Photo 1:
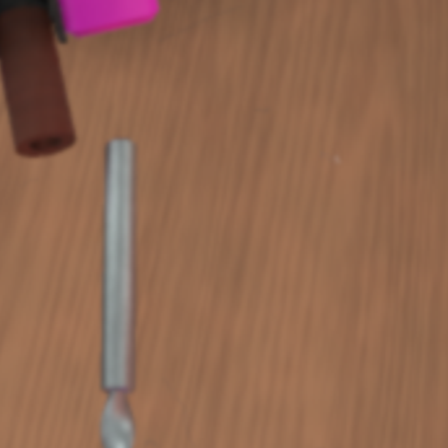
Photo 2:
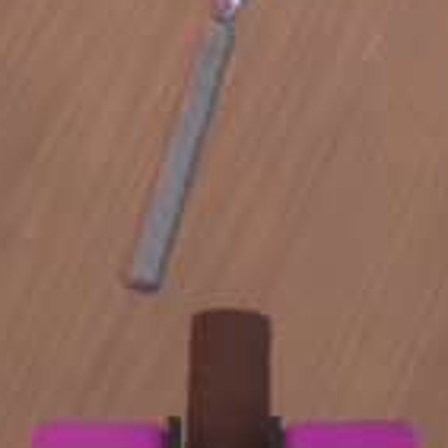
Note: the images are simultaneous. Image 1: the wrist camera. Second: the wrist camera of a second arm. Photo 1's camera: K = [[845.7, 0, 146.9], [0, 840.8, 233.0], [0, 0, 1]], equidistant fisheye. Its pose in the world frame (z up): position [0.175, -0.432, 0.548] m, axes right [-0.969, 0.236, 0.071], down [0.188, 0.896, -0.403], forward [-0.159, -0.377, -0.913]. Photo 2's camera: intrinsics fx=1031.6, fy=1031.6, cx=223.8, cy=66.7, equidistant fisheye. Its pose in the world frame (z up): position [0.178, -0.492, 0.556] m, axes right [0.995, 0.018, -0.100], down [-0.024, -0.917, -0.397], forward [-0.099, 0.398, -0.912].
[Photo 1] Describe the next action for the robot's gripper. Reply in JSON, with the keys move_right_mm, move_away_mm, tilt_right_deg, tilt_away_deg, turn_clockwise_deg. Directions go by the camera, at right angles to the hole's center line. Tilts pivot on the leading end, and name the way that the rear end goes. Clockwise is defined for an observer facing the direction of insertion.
{"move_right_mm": -7.9, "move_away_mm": 1.3, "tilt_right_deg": 13, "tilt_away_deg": 4, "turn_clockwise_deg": 0}
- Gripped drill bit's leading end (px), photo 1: (121, 143)
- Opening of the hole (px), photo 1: (45, 145)
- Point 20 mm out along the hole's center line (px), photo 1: (83, 323)
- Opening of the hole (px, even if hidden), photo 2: (231, 321)
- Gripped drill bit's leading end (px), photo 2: (138, 288)
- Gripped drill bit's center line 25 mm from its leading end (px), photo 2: (215, 41)
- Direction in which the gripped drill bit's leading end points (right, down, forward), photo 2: [-0.26, 0.85, -0.46]
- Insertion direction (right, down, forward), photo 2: [-0.03, 0.85, -0.53]
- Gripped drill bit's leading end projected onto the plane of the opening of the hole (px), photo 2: (136, 312)
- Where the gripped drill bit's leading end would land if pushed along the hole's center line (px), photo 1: (116, 125)
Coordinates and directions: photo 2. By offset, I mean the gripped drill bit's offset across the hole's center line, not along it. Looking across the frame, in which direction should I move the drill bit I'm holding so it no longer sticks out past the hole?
To the right.
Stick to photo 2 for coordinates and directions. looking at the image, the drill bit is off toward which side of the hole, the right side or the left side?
the left side
